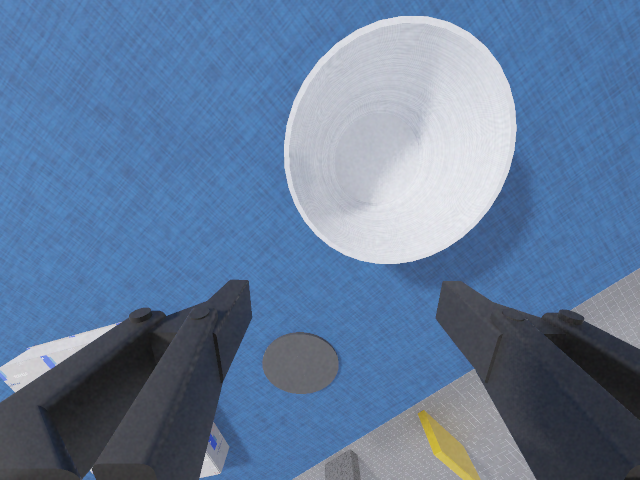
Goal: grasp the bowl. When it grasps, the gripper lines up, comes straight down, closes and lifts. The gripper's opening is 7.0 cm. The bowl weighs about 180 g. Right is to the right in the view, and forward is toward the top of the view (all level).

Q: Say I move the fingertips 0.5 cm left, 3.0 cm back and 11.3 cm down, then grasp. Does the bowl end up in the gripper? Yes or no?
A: No

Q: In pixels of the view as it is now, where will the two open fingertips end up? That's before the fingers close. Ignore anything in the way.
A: (285, 258) and (364, 258)

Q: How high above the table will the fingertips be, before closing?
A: 5.0 cm

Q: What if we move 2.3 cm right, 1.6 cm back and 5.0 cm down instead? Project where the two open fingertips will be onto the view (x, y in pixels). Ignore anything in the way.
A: (314, 275) and (430, 276)

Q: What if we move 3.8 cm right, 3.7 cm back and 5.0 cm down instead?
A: (338, 305) and (449, 305)

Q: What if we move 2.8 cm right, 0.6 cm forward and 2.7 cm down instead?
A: (323, 256) and (470, 257)

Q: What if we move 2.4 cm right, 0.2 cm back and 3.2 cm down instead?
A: (315, 269) and (453, 269)
